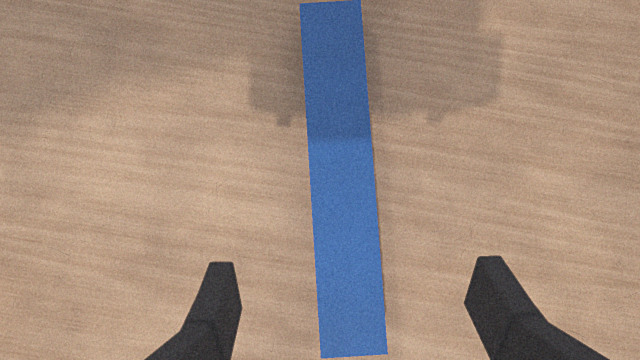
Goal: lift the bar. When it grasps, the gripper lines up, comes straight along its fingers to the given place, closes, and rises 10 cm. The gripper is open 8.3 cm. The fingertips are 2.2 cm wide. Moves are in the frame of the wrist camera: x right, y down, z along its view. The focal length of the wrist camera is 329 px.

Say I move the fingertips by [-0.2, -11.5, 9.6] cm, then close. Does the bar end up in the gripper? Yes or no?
Yes
